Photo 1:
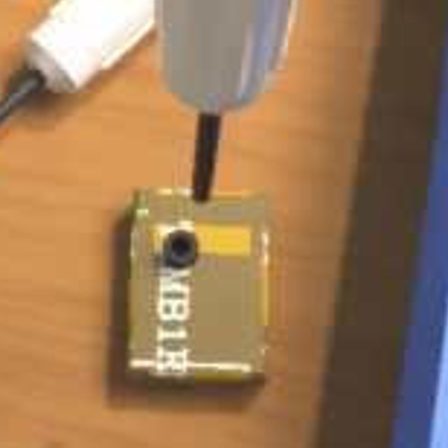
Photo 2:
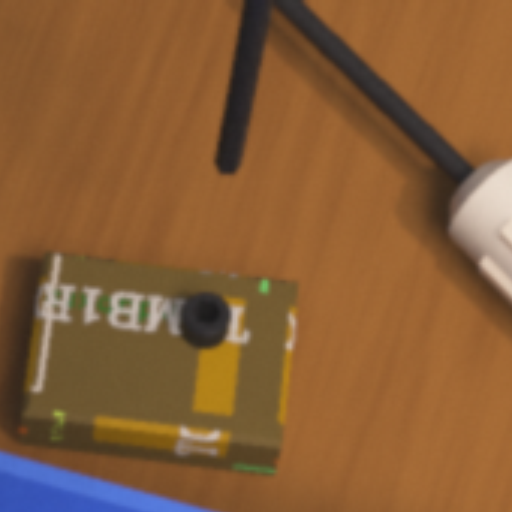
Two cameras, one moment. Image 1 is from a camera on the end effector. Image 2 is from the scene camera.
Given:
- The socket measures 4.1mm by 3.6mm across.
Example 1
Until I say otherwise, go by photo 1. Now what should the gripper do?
Move the grasped hex driver 0.25 cm left and 0.13 cm up in the image. Then push it straight in.
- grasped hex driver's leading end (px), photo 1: (200, 195)
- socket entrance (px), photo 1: (181, 246)
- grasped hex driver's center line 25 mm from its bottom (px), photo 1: (206, 150)
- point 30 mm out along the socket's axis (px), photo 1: (184, 203)
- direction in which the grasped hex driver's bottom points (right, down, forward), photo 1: [0.00, 0.38, 0.92]
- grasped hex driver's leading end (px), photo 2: (227, 165)
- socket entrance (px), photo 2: (207, 312)
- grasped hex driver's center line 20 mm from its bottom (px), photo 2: (245, 71)
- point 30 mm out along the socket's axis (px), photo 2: (230, 192)
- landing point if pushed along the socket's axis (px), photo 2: (196, 326)
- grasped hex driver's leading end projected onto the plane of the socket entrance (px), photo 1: (194, 252)
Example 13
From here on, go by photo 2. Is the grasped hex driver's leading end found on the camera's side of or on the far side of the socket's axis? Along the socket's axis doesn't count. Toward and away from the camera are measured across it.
camera's side
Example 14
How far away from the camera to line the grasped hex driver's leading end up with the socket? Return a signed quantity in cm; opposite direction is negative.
0.26
